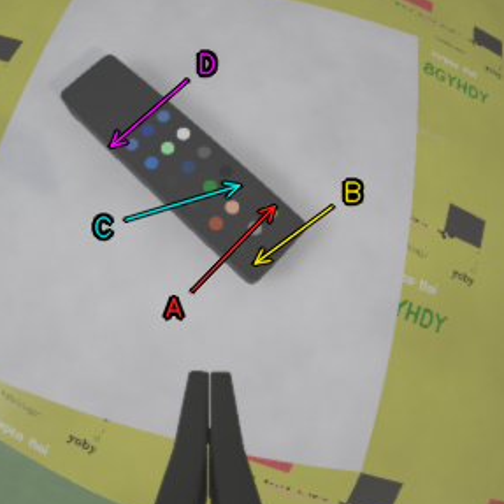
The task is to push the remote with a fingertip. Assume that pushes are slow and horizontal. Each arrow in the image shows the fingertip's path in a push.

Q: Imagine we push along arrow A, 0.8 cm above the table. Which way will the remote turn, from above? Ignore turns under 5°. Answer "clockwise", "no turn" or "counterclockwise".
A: counterclockwise
